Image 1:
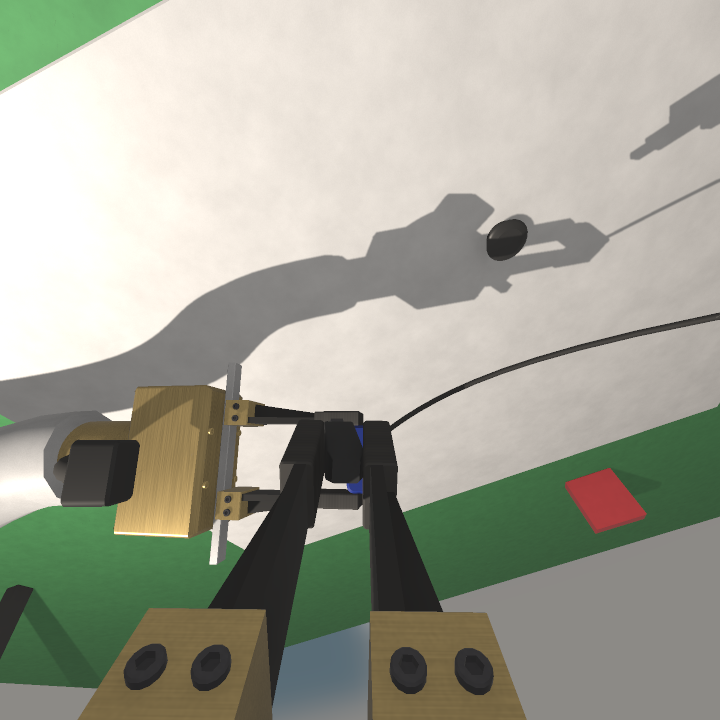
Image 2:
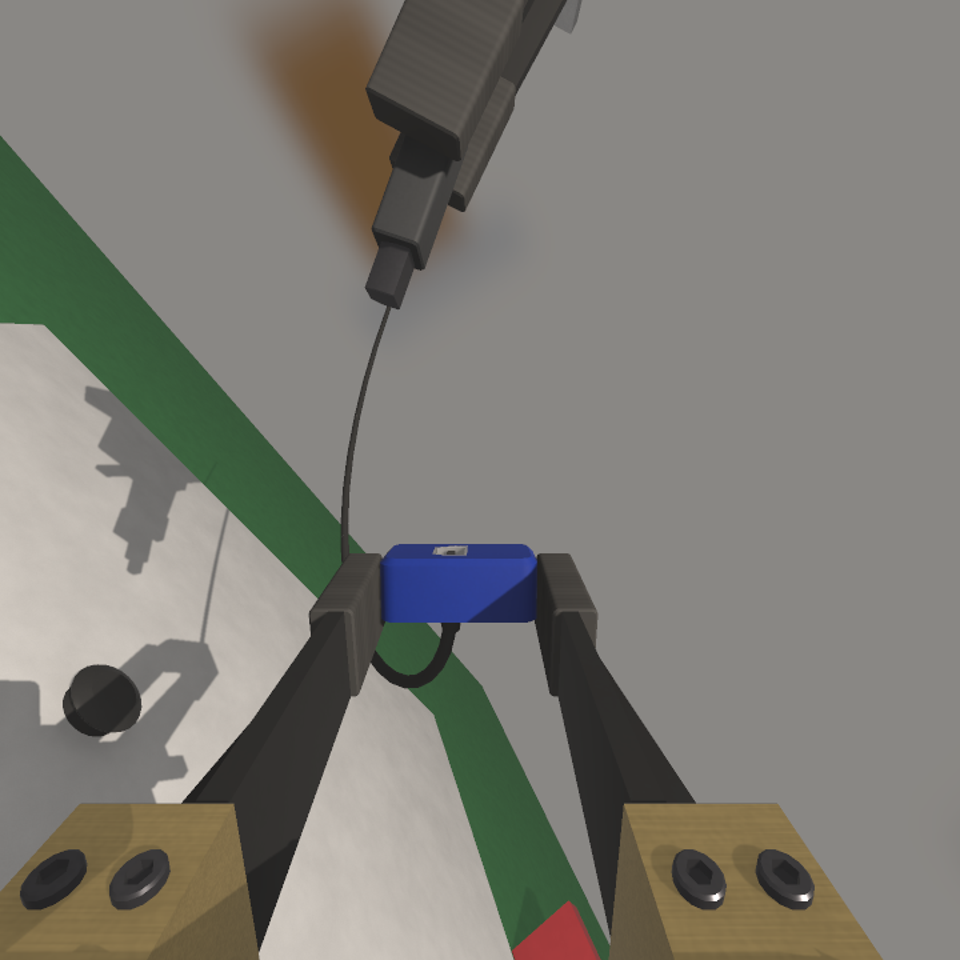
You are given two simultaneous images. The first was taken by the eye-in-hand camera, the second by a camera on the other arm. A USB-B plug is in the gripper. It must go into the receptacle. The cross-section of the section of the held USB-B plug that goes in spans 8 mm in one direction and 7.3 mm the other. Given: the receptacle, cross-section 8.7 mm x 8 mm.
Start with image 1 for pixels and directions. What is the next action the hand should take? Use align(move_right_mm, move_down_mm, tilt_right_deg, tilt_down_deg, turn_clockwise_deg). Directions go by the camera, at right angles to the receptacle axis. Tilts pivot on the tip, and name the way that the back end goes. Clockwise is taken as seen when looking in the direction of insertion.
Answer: align(12.6, 15.2, -7, -19, -2)

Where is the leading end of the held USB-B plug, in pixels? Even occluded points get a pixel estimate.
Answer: (336, 426)

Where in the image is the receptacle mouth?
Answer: (362, 454)

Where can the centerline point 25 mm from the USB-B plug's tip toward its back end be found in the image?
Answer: (340, 443)

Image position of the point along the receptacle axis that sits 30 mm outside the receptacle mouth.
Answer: (362, 456)

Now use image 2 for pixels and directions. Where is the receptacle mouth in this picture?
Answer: (450, 550)

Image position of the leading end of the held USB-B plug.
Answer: (381, 298)

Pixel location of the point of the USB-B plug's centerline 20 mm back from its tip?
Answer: (409, 220)

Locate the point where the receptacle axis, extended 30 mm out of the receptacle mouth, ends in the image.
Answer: (449, 442)

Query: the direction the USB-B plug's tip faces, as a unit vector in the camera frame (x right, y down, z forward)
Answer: [-0.33, 0.94, -0.04]

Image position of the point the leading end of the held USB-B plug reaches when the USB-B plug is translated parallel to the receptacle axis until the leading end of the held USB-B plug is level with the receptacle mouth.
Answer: (386, 563)

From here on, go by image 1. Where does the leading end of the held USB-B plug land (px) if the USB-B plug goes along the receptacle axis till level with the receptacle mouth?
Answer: (342, 430)

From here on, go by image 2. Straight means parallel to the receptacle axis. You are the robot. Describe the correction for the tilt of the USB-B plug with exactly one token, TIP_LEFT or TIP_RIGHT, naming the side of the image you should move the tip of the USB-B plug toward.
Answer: TIP_RIGHT

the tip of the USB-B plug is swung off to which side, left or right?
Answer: left

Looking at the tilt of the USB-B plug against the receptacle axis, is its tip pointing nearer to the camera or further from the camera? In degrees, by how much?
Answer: 5.1° nearer
